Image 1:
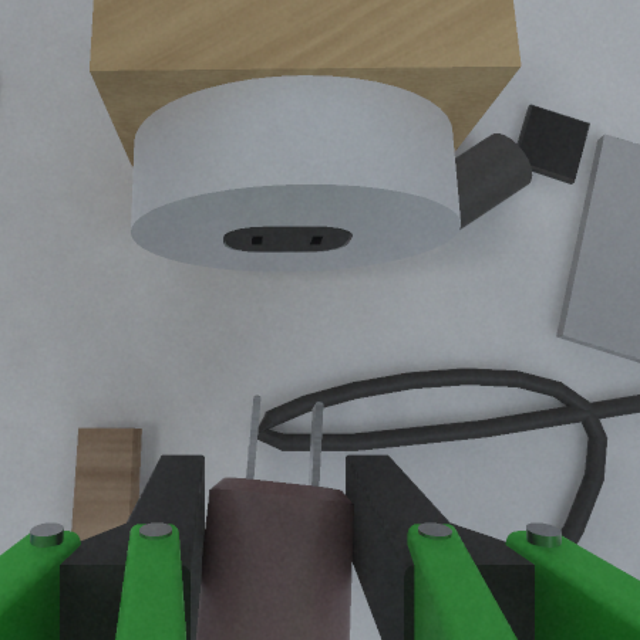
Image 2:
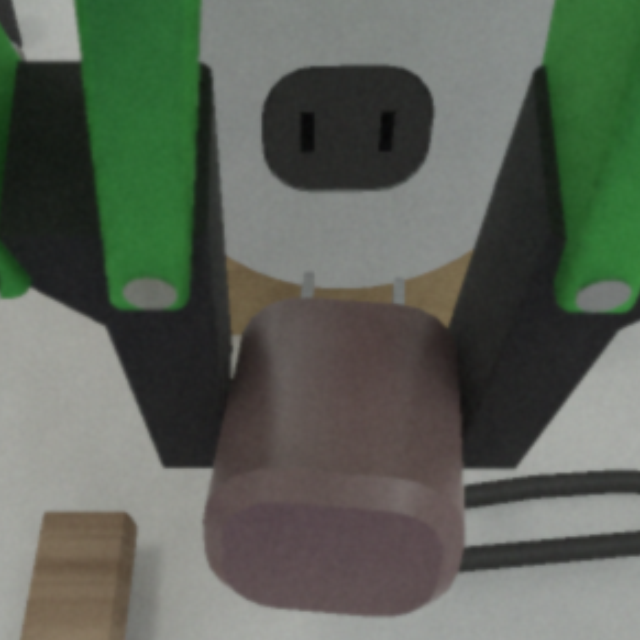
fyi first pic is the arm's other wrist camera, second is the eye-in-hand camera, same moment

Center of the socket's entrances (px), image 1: (286, 240)
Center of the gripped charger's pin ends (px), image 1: (287, 401)
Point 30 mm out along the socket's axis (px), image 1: (290, 382)
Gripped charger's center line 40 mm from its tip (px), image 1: (271, 619)
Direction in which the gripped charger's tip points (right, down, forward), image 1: [0.10, -0.91, 0.39]
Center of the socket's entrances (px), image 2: (346, 132)
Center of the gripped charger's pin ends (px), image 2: (353, 292)
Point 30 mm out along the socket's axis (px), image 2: (356, 255)
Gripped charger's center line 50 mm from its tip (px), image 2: (331, 548)
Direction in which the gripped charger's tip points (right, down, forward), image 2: [0.10, -0.73, 0.67]
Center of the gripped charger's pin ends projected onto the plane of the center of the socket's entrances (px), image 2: (343, 153)
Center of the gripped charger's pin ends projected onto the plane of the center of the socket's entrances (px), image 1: (284, 244)
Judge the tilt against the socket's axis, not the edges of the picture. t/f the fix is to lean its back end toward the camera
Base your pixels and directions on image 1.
false
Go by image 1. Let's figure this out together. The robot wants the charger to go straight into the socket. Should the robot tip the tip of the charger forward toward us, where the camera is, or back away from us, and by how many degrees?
Forward toward us, 8.9 degrees.
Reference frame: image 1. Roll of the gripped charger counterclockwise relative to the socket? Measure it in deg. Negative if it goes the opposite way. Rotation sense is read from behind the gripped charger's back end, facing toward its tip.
-1.1
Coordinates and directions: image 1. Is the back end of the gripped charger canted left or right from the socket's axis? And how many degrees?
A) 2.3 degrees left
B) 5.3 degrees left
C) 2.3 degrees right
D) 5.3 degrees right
B
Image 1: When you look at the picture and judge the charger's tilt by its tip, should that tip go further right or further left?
The tip should go further left.
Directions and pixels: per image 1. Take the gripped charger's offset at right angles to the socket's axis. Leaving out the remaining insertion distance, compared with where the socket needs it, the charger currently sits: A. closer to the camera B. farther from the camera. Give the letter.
B
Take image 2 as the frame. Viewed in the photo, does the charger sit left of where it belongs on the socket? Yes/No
Yes
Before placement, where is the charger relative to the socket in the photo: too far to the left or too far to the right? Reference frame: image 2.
It's too far to the left.
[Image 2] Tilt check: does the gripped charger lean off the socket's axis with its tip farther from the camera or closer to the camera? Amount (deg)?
Farther, 9.2 degrees
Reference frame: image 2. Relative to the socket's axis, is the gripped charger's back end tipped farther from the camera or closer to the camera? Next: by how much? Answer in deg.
Closer, 9.2 degrees
